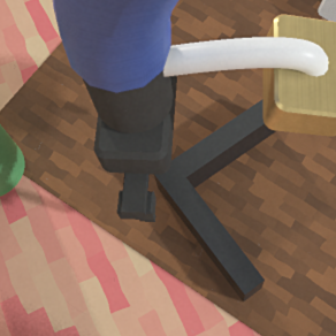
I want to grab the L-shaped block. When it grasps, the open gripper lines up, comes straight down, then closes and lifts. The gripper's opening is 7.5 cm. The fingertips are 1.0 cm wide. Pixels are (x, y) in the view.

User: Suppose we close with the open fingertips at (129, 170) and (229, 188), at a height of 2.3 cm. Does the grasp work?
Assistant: Yes.
